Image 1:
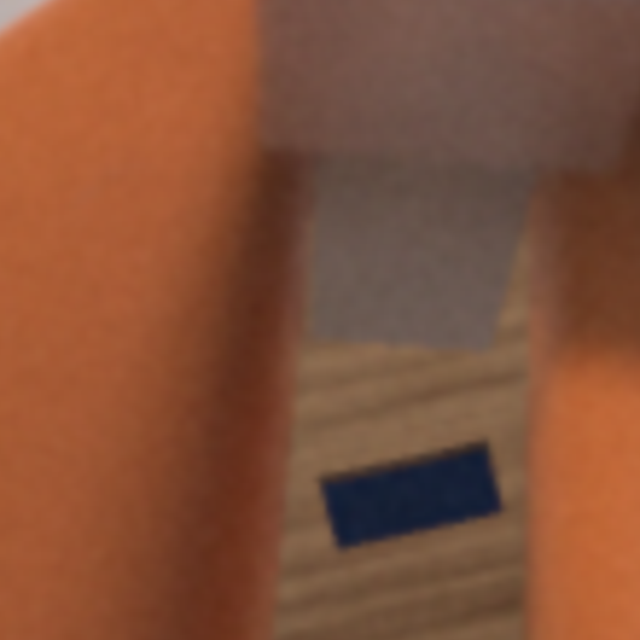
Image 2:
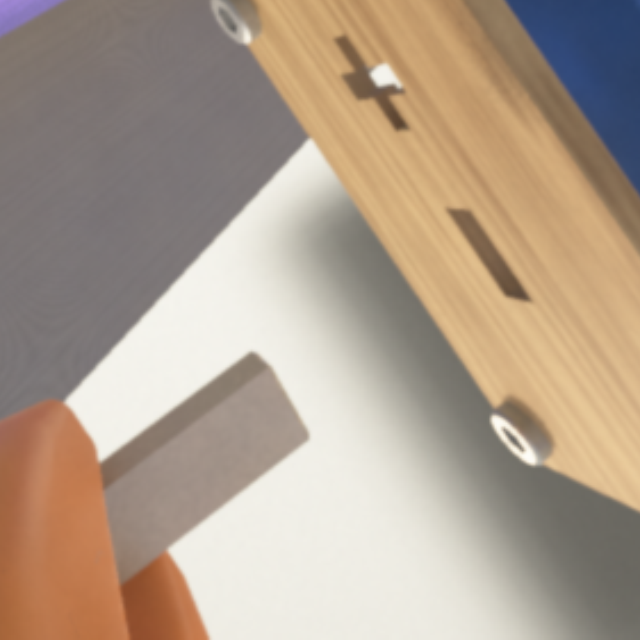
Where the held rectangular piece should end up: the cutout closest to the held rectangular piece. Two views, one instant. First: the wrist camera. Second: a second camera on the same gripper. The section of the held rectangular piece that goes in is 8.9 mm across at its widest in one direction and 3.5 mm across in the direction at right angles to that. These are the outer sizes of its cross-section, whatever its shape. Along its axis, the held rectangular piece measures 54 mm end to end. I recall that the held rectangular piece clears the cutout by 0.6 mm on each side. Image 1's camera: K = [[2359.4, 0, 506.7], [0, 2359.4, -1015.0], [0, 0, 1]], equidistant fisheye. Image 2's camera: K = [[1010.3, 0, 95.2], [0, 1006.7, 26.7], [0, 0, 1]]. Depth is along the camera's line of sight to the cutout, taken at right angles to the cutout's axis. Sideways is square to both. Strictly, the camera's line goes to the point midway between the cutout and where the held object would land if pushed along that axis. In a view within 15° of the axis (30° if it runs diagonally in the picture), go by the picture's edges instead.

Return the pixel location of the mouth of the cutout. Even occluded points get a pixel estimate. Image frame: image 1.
(413, 494)

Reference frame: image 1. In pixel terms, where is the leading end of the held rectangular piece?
(401, 316)

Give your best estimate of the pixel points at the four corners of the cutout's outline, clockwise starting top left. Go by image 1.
(317, 476), (488, 438), (510, 511), (336, 550)

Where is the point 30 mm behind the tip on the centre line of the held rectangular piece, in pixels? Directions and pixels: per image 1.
(434, 89)

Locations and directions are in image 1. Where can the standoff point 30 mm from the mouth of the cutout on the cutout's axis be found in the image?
(431, 358)

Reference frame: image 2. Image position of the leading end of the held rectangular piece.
(283, 392)

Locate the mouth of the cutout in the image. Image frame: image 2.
(488, 254)

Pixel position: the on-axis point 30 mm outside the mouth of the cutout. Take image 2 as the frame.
(232, 457)

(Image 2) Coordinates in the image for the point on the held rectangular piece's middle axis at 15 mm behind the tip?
(151, 492)

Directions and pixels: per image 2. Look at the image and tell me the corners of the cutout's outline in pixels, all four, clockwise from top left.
(444, 207), (470, 209), (534, 303), (505, 296)

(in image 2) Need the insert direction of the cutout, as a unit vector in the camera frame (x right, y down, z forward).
[0.82, -0.54, 0.20]

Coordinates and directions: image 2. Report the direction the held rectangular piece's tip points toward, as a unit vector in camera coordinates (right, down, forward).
[0.83, -0.53, 0.20]

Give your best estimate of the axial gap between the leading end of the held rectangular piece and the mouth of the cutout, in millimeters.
22.4 mm

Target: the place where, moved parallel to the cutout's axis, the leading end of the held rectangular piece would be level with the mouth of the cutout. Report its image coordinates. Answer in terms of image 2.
(462, 250)

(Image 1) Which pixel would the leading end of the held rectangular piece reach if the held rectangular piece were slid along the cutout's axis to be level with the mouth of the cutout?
(392, 423)

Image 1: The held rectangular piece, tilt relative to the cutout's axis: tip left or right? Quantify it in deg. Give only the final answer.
Left, 1.0°

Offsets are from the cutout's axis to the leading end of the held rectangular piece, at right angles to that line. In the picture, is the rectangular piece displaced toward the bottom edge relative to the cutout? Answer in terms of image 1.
No

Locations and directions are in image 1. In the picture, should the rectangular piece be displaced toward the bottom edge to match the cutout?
Yes

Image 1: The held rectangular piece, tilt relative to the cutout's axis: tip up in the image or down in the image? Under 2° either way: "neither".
neither

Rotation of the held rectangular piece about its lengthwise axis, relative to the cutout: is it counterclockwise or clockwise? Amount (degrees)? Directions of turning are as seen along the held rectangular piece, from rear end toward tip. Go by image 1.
Clockwise, 17.7°

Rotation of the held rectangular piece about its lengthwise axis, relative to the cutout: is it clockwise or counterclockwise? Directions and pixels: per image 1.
Clockwise

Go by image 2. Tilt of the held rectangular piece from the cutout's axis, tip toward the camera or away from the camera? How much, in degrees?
0.0°
